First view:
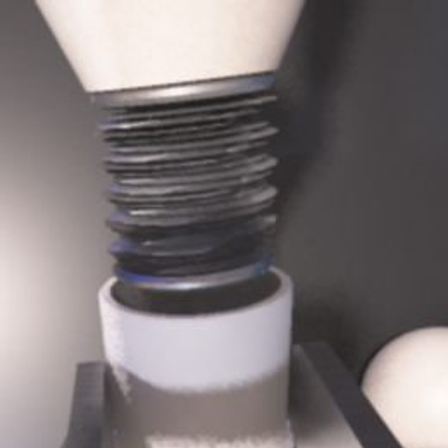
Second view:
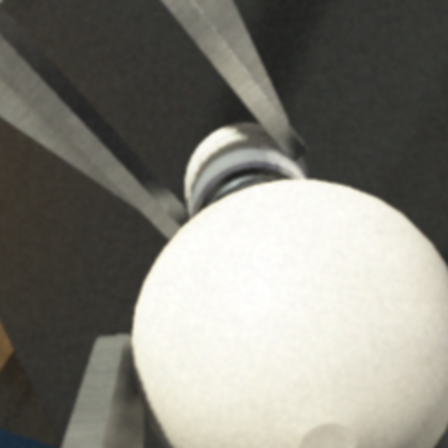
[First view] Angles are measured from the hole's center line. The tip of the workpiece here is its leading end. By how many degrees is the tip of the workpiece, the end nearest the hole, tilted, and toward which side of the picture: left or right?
2° to the right
